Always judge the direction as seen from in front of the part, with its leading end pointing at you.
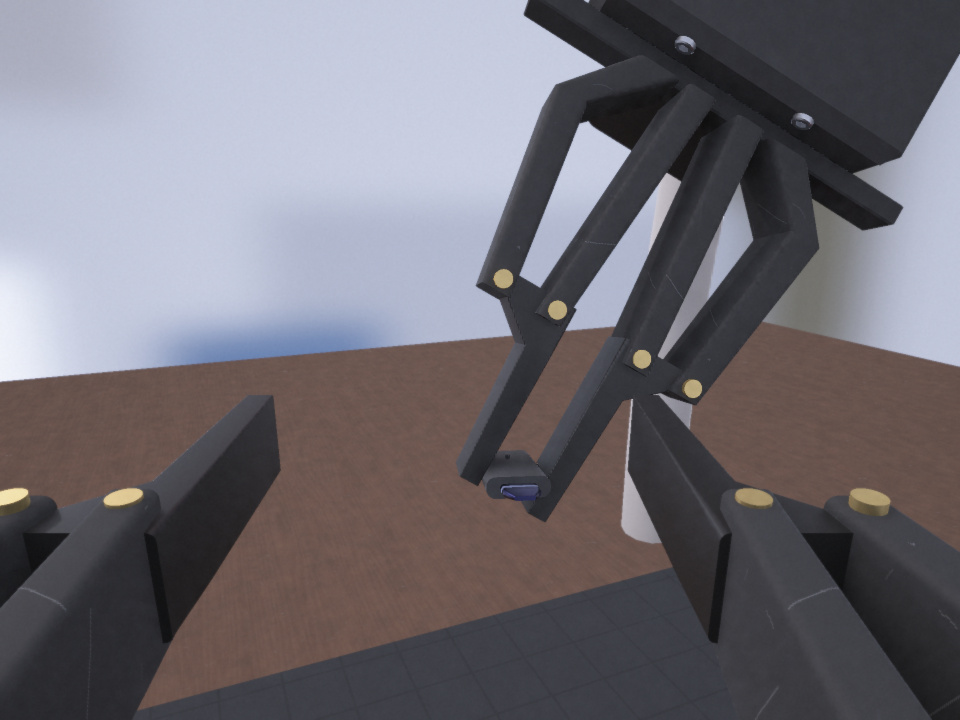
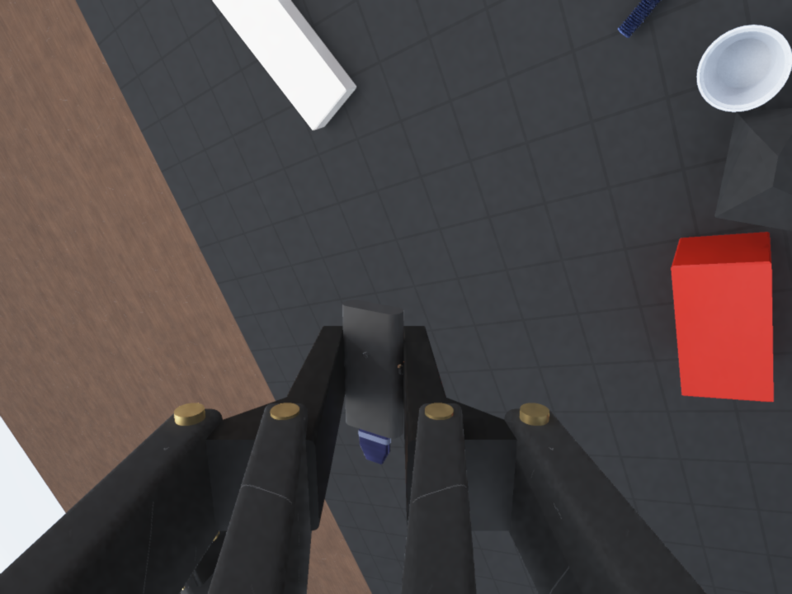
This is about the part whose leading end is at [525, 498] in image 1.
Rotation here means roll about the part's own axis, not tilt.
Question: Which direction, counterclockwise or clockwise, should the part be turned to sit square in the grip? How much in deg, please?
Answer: Clockwise, 30 degrees
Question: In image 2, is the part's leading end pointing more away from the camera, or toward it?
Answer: Away
